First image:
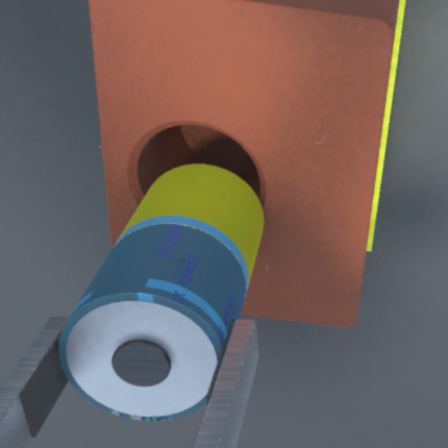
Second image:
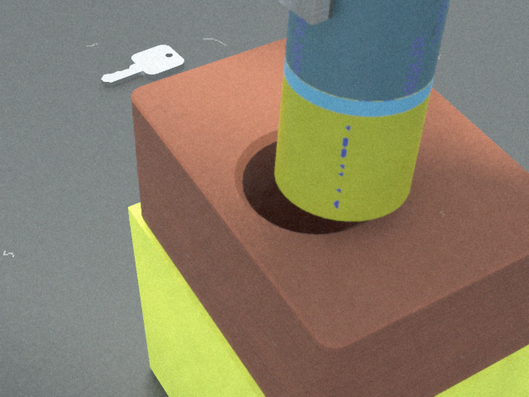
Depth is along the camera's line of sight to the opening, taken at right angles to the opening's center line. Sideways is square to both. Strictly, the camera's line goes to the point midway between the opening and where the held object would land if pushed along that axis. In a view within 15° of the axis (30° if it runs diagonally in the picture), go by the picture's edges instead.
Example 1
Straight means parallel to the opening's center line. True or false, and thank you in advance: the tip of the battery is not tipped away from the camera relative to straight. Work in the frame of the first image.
False

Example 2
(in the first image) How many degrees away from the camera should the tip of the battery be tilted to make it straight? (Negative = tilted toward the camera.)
-5.2°

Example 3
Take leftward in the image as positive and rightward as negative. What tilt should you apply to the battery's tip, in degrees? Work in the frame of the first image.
-2.2°

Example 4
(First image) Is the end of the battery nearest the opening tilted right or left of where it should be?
left

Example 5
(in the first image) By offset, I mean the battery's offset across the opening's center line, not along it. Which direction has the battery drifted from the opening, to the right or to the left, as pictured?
It has drifted to the right.

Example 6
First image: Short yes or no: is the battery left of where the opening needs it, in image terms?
No

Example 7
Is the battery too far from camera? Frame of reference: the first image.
Yes

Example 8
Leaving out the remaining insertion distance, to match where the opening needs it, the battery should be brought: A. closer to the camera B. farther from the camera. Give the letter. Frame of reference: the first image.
A
